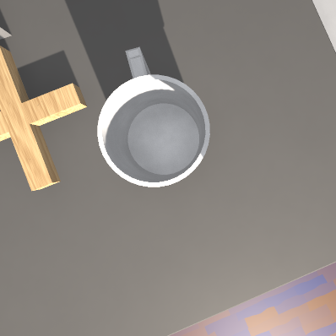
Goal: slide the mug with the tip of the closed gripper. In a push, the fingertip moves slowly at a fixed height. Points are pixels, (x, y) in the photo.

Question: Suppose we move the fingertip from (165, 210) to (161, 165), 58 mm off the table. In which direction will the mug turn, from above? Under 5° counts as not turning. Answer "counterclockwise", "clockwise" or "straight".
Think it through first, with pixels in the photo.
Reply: In the photo, it goes mostly up.
The center of mass is at (158, 130).
The push's line passes through the center of mass.
Pushing up, through the center of mass, slides it with almost no turn.
Answer: straight
